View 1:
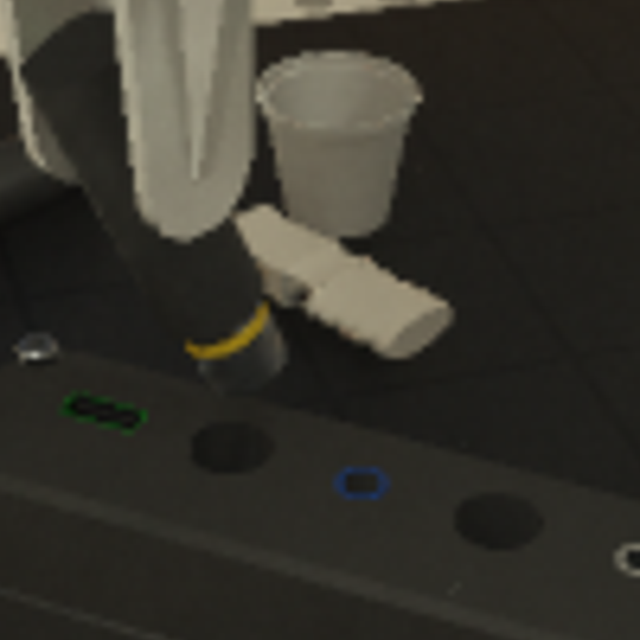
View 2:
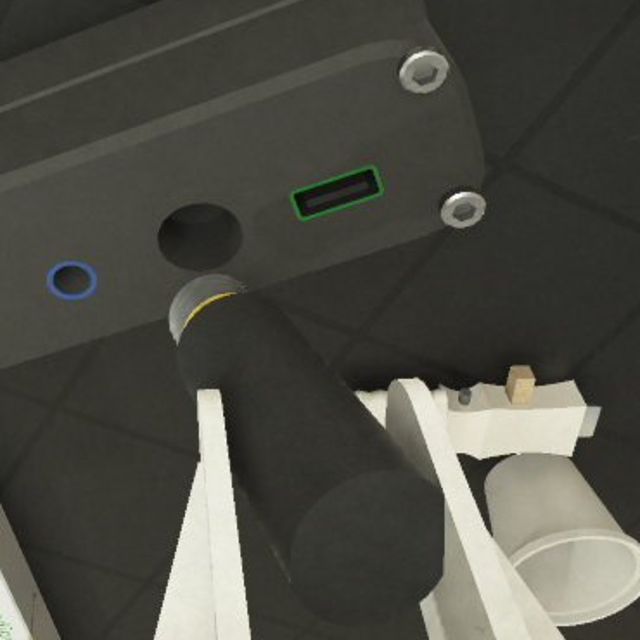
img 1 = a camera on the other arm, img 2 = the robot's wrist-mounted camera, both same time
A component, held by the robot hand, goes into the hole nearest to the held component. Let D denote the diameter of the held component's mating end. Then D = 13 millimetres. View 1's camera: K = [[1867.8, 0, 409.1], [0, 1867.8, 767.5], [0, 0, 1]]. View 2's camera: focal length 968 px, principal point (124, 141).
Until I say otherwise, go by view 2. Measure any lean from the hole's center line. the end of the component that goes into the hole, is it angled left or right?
left
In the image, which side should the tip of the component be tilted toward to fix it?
Right
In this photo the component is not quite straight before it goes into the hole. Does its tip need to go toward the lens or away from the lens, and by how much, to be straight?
Toward the lens, 17°
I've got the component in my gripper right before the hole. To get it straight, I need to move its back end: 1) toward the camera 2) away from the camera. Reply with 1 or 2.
2
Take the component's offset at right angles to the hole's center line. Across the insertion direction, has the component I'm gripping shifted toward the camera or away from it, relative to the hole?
It has shifted away from the camera.
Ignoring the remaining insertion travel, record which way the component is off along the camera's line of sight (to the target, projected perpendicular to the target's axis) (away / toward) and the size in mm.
Away, 5 mm
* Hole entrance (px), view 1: (230, 447)
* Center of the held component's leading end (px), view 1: (247, 366)
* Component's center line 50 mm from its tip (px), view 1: (96, 85)
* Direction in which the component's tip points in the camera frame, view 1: [0.33, 0.58, 0.75]
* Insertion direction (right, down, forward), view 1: [-0.03, 0.69, 0.73]
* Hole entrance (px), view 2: (200, 238)
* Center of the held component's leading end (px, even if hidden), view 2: (210, 313)
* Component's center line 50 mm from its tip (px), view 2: (349, 514)
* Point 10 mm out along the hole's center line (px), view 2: (205, 279)
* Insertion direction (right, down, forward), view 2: [0.00, -0.53, 0.85]
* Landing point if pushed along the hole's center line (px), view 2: (204, 262)
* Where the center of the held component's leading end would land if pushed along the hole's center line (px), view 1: (249, 431)
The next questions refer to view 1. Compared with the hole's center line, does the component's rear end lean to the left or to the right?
Left
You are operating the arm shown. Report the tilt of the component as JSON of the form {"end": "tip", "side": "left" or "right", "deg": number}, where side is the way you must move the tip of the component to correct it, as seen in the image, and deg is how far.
{"end": "tip", "side": "left", "deg": 21}
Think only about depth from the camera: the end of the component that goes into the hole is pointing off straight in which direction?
Away from the camera
